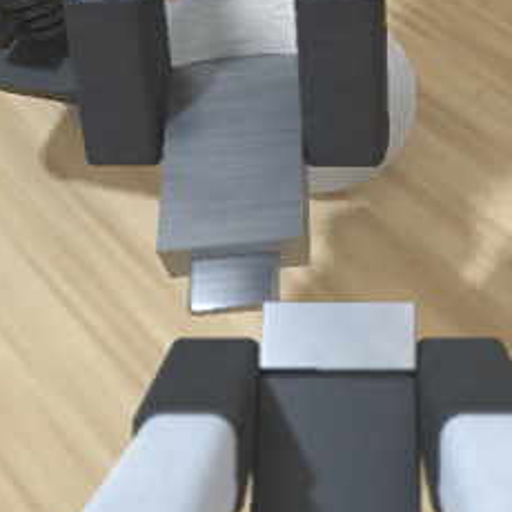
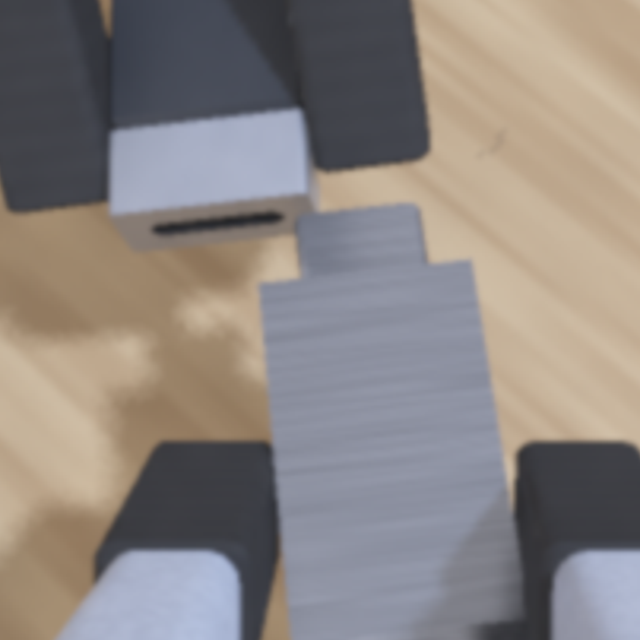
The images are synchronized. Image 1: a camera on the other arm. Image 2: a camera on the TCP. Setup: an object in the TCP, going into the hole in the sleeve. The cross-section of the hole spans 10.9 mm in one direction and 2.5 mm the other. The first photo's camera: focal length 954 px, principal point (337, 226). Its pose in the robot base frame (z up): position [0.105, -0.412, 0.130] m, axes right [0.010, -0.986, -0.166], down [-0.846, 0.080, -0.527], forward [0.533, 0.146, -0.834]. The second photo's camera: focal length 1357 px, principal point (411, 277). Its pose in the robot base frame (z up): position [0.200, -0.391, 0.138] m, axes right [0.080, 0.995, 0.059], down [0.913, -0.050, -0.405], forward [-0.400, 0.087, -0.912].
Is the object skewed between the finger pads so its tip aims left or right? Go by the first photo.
right
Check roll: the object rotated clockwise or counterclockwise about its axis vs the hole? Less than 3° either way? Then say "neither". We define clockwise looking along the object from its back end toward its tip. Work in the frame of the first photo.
clockwise
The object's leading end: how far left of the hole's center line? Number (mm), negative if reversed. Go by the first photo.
11.4
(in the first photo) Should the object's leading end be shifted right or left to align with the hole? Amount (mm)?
right, 11.4 mm
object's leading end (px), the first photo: (233, 309)
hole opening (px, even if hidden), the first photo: (339, 319)
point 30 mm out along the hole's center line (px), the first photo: (341, 105)
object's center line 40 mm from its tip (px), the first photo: (240, 38)
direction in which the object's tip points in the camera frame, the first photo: [0.04, 0.84, -0.55]
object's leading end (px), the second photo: (357, 212)
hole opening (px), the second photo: (217, 223)
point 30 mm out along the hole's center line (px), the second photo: (228, 600)
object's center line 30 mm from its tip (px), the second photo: (404, 591)
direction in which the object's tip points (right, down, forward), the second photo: [-0.13, -0.91, 0.39]
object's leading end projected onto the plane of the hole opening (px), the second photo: (356, 204)
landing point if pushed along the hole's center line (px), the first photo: (232, 315)
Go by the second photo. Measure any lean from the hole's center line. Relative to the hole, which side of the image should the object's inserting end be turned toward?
Right
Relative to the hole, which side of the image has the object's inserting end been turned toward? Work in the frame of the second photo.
Left
